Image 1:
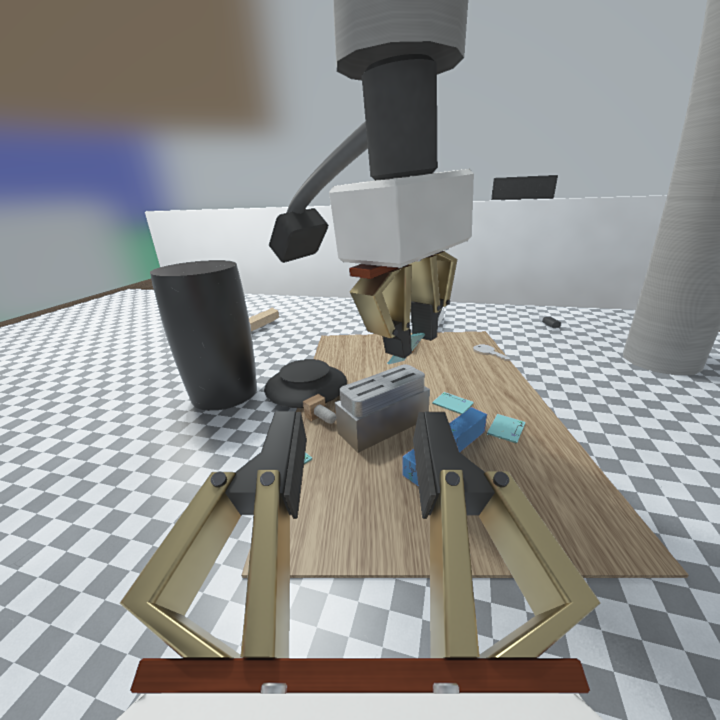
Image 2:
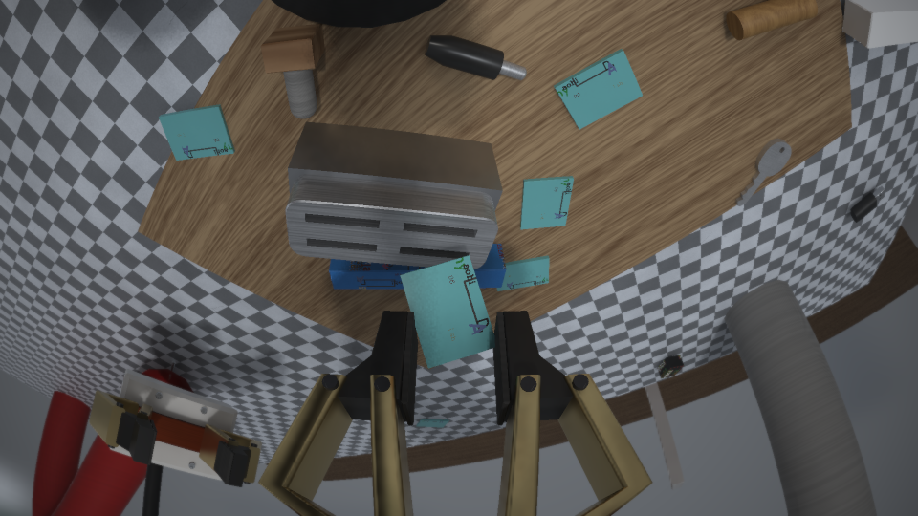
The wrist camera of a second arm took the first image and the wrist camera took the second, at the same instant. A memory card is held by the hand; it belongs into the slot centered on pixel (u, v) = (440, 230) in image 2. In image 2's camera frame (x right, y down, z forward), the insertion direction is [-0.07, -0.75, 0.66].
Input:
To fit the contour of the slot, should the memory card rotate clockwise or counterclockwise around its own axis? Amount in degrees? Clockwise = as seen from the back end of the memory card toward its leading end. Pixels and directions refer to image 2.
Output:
12° clockwise
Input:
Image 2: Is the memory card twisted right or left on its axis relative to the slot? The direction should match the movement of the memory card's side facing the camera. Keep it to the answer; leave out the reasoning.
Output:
left
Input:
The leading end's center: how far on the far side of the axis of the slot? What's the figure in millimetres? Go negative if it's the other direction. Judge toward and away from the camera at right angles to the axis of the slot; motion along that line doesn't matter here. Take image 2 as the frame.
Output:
+3.8
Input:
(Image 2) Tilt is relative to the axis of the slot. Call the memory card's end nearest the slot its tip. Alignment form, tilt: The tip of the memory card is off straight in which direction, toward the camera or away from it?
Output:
The tip is off straight by 31° toward the camera.
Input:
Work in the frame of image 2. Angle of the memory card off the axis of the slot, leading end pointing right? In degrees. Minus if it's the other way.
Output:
-13
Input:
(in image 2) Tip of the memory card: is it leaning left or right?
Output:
Left.
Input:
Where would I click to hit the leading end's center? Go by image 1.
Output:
(395, 362)
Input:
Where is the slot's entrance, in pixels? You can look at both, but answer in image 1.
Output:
(394, 372)
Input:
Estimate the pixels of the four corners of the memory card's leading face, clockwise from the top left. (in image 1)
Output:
(386, 363), (402, 359), (404, 361), (388, 364)
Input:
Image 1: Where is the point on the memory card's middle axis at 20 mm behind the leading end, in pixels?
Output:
(409, 345)
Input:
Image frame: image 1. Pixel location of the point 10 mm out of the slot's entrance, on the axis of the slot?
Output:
(394, 362)
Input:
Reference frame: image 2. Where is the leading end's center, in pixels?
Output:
(434, 265)
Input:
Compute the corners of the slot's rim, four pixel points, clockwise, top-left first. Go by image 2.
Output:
(404, 222), (477, 230), (475, 237), (403, 230)
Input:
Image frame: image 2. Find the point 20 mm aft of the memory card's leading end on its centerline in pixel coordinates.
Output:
(452, 322)
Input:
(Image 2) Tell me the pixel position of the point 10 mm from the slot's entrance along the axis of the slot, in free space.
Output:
(442, 251)
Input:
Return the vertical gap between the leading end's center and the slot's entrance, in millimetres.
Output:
12.5
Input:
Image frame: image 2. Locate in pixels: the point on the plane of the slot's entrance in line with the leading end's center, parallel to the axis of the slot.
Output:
(433, 238)
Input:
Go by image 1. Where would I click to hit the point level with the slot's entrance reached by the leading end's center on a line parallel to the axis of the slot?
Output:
(395, 374)
